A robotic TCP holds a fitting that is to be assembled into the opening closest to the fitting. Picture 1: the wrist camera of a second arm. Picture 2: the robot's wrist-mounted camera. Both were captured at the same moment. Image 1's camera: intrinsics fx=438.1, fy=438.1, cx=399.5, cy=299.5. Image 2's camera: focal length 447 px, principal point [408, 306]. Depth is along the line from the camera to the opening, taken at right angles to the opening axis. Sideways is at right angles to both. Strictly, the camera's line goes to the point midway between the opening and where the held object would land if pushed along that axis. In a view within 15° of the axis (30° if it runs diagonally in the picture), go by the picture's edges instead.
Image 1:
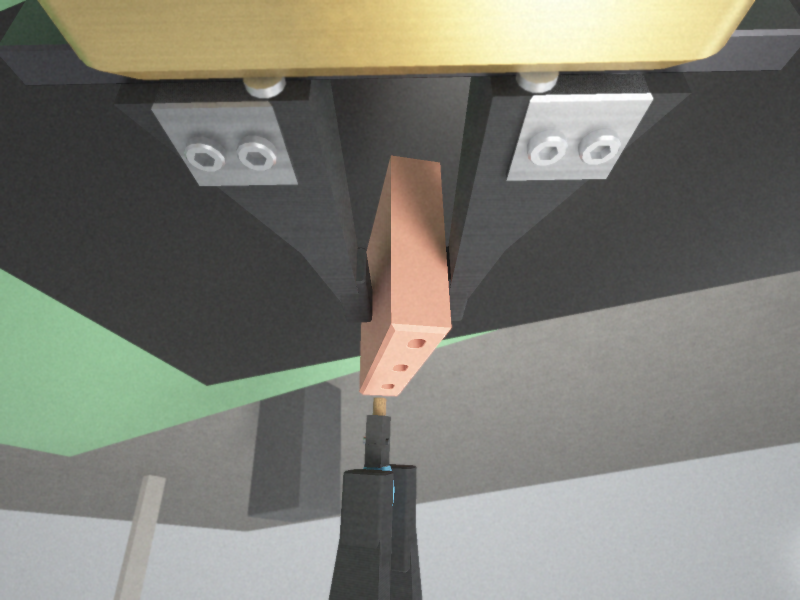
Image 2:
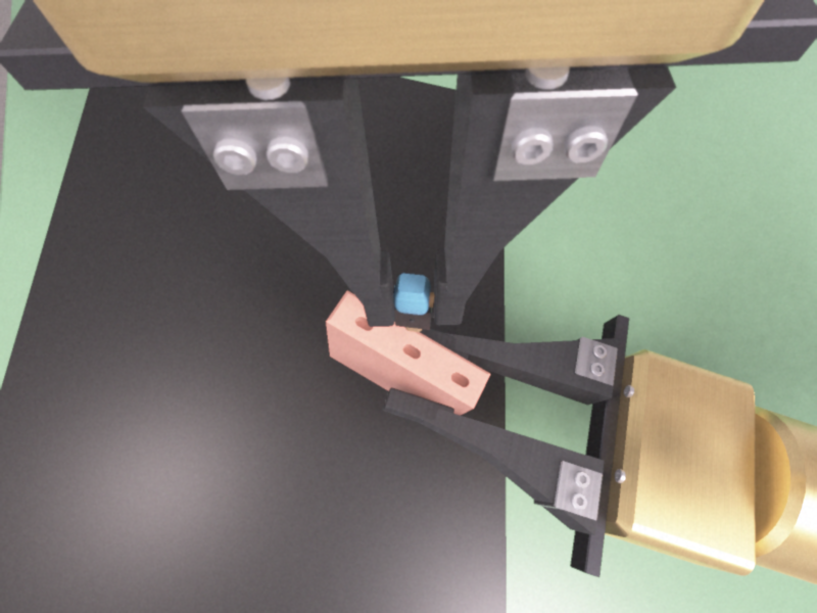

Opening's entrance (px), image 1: [400, 368]
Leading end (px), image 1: [379, 398]
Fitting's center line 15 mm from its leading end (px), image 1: [377, 451]
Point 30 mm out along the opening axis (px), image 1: [401, 475]
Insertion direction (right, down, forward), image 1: [-0.01, -0.89, 0.45]
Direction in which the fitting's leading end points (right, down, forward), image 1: [0.03, -0.96, 0.28]
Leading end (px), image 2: [413, 327]
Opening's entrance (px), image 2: [411, 351]
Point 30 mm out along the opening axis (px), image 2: [425, 326]
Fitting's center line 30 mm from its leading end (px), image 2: [412, 289]
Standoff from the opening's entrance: 8.3 mm
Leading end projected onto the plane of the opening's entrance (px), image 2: [410, 334]
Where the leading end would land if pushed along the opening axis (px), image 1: [380, 371]
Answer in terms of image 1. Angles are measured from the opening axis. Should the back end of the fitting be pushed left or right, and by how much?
Right, 2°
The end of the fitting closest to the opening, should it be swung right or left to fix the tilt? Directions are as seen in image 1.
It should be swung left.
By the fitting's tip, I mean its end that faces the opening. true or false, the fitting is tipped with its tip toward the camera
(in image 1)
true
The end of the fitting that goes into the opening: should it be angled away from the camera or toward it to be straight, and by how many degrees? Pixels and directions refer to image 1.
Away from the camera, 10°
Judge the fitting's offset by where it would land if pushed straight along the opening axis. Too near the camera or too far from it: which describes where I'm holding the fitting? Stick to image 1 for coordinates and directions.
Too far from it.
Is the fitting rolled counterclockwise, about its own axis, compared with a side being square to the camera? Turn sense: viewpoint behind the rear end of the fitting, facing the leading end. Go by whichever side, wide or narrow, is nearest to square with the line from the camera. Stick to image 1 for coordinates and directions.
Yes
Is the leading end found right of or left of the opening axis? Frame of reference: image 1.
Left
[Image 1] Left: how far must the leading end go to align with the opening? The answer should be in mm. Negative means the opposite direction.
-6.0
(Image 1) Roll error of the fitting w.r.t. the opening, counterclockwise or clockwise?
Counterclockwise
